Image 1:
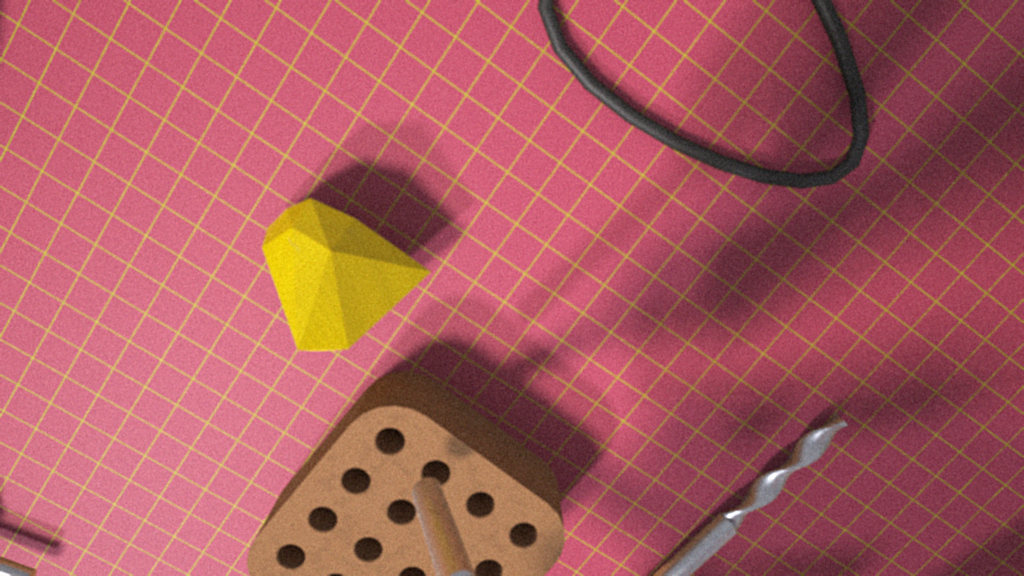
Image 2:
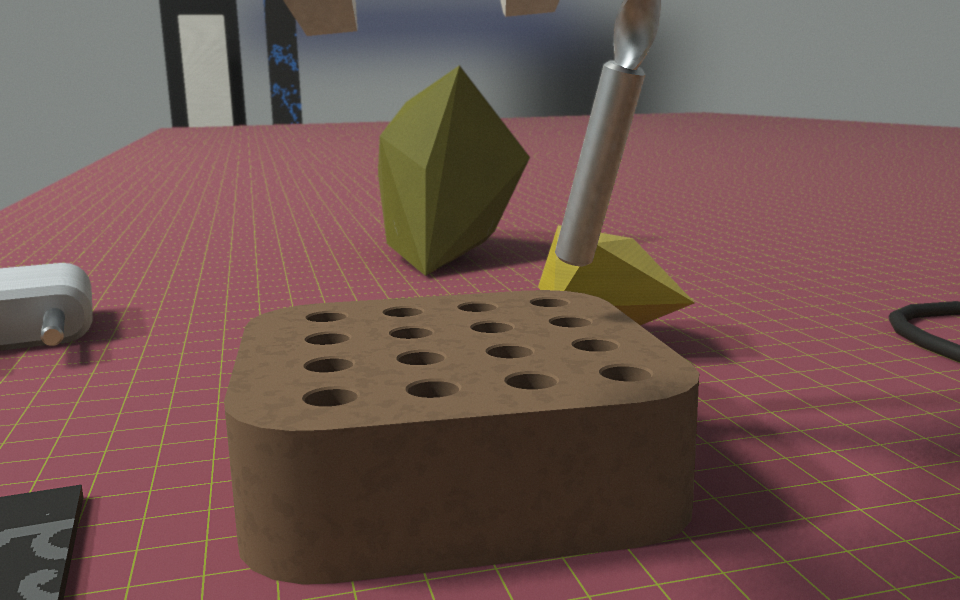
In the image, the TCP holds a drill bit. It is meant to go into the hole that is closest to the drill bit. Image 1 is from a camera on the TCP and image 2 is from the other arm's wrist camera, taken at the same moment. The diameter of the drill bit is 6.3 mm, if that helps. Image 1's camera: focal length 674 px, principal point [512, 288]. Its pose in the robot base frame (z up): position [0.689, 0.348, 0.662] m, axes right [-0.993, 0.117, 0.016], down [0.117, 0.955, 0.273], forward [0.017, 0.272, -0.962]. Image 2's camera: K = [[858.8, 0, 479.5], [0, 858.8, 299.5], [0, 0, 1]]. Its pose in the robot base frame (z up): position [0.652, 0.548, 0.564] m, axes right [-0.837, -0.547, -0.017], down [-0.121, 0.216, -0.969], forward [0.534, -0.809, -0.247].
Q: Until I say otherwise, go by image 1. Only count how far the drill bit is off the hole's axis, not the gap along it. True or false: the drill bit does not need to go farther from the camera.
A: False
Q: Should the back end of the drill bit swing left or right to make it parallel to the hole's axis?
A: left
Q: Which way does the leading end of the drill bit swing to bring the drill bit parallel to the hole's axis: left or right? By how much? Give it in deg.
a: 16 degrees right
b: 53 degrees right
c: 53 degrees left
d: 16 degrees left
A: a
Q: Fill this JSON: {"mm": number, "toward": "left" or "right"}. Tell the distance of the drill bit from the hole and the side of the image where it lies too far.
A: {"mm": 2, "toward": "left"}
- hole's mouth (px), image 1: [436, 473]
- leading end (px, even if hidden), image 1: [426, 489]
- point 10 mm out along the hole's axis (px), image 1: [431, 498]
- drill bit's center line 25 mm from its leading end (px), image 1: [452, 564]
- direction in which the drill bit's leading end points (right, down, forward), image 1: [-0.30, -0.26, 0.92]
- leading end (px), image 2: [572, 259]
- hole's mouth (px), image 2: [570, 321]
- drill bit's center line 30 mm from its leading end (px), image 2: [622, 75]
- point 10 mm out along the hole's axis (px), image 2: [571, 260]
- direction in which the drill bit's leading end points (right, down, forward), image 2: [-0.20, 0.89, 0.42]
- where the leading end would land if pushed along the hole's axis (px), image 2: [572, 317]
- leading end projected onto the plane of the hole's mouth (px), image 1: [430, 465]
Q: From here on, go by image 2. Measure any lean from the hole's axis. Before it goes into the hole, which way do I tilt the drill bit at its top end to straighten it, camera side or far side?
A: Far side
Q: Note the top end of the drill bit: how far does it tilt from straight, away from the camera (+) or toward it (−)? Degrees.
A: -10°
